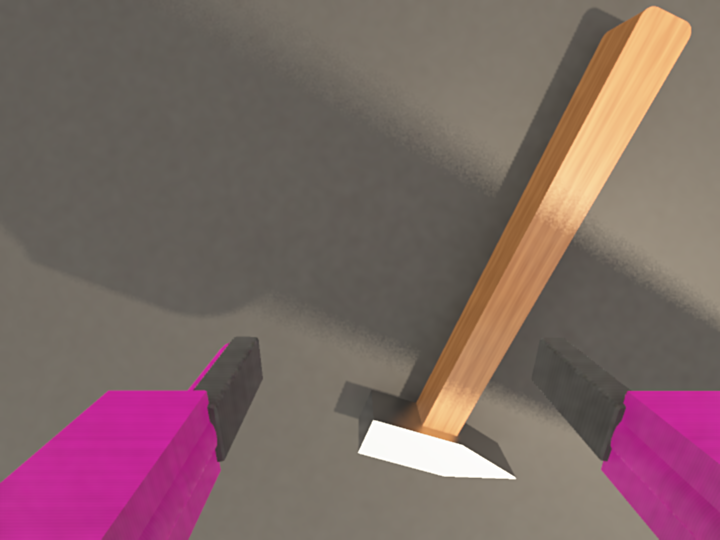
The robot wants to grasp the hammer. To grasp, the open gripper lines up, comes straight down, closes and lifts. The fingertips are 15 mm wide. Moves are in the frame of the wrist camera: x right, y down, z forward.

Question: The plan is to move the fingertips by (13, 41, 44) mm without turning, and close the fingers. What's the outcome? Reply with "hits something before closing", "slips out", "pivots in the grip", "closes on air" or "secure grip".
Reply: secure grip

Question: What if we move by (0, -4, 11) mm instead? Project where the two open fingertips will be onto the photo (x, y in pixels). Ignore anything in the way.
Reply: (270, 340) and (518, 340)

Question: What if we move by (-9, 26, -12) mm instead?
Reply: (218, 456) and (529, 455)

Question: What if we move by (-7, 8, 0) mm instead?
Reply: (242, 381) and (515, 382)

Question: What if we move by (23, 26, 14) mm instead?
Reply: (330, 413) and (571, 413)

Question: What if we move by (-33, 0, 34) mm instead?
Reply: (214, 337) and (421, 337)

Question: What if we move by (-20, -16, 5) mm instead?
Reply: (211, 312) and (472, 313)
